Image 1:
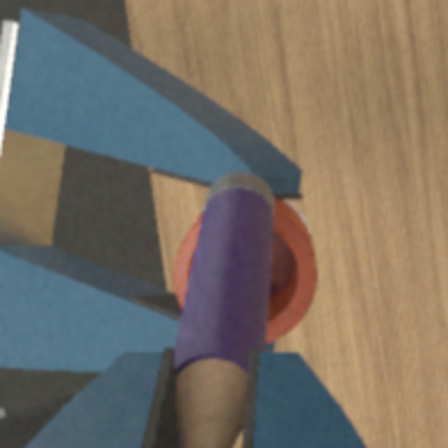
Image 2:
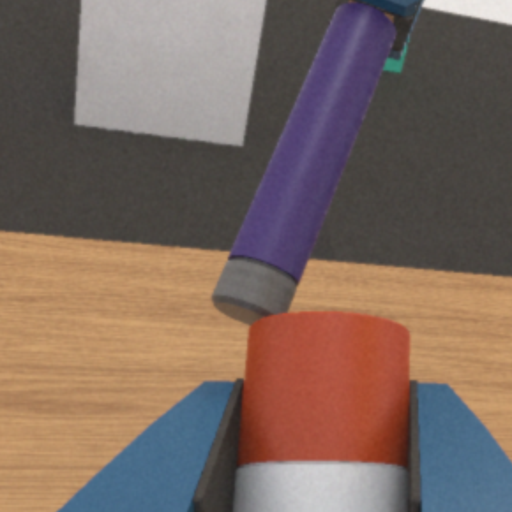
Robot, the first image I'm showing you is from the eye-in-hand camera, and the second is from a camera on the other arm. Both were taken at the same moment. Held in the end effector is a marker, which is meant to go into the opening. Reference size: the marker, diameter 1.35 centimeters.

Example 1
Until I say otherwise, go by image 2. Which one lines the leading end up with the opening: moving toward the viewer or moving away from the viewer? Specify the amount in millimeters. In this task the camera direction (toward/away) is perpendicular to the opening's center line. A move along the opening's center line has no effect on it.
away, 1 mm
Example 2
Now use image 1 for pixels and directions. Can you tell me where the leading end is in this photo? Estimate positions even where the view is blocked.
(240, 201)
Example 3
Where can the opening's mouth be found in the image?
(245, 276)
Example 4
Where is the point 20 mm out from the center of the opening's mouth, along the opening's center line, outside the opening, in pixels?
(241, 297)
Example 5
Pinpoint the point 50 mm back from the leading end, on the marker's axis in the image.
(222, 334)
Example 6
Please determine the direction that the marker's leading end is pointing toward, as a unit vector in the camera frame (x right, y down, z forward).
[-0.01, -0.34, 0.94]
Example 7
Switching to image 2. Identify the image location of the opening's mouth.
(330, 331)
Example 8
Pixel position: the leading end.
(245, 316)
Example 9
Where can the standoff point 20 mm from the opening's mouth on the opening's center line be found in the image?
(335, 227)
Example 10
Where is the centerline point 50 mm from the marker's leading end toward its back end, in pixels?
(339, 87)
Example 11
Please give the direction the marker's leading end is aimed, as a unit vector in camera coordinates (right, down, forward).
[-0.29, 0.87, -0.40]
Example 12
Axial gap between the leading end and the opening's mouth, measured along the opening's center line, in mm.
2 mm
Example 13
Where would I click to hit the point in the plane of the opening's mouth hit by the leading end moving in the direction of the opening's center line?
(244, 326)
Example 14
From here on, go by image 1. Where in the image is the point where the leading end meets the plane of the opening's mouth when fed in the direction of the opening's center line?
(240, 200)
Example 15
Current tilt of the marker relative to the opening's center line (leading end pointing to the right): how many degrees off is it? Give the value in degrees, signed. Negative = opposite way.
0.9
